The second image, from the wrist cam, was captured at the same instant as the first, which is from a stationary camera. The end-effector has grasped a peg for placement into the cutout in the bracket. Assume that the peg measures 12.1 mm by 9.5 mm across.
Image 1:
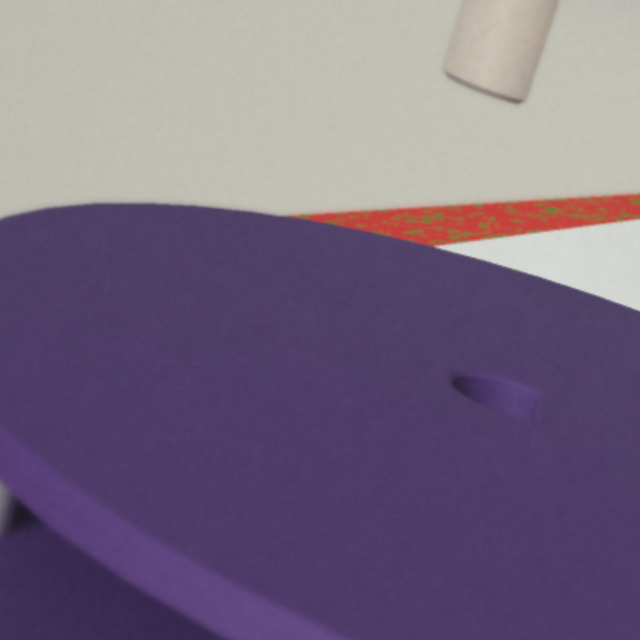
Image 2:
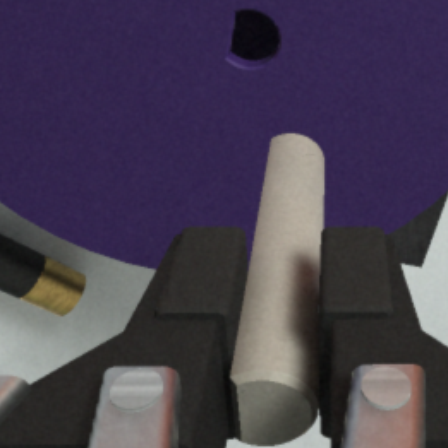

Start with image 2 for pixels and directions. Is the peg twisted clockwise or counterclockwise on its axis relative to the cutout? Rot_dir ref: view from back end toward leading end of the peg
Counterclockwise
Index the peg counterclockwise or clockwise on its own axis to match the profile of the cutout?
Clockwise
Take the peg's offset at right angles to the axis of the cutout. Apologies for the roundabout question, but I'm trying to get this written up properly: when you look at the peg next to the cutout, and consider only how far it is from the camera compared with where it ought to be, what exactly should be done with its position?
Move it closer to the camera
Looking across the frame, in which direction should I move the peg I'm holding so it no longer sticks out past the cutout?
To the left.
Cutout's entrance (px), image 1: [505, 395]
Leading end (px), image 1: [489, 90]
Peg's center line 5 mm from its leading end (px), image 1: [503, 48]
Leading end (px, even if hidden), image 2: [291, 160]
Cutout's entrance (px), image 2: [249, 39]
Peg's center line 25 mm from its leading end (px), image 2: [282, 242]
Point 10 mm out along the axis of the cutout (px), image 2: [243, 56]
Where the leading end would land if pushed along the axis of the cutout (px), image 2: [299, 91]
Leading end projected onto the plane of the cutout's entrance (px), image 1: [408, 339]
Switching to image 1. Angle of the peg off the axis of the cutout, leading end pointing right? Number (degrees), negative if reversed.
0.0
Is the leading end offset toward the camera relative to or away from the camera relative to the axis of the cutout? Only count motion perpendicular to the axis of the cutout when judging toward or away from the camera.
Away
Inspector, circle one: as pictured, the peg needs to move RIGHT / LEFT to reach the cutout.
Right
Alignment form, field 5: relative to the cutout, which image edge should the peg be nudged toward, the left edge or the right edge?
Right edge
